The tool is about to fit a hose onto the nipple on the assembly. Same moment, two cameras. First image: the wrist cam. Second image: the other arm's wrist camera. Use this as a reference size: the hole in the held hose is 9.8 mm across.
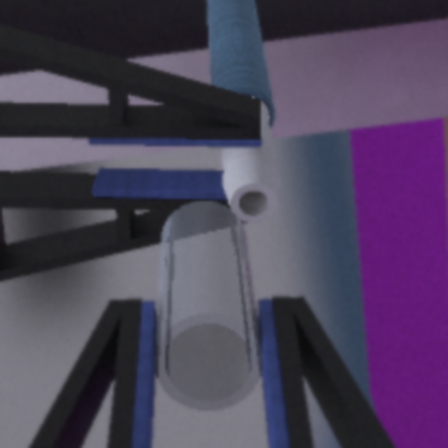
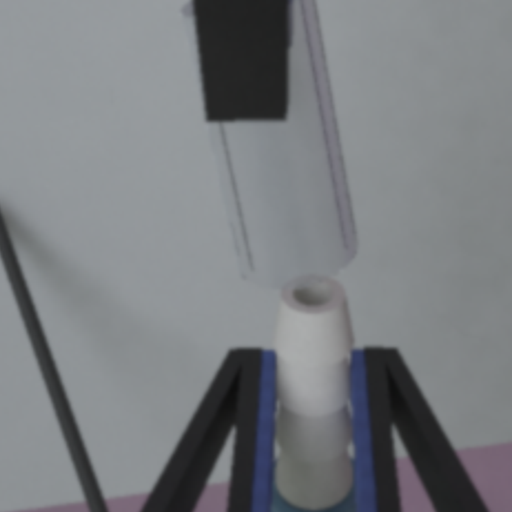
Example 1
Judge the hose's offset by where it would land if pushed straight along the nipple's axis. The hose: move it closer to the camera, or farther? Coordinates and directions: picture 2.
Farther
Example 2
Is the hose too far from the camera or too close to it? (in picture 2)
Too close to the camera, by 7.9 mm.
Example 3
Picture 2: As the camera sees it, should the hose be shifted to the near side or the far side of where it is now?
the far side
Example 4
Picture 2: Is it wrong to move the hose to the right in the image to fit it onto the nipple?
No
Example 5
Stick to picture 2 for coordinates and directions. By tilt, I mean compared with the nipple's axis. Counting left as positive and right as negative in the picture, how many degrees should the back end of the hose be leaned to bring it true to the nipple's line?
-9°
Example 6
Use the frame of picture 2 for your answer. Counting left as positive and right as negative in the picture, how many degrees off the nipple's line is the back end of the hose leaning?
9°
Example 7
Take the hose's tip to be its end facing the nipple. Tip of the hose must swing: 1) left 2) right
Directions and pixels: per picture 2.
1
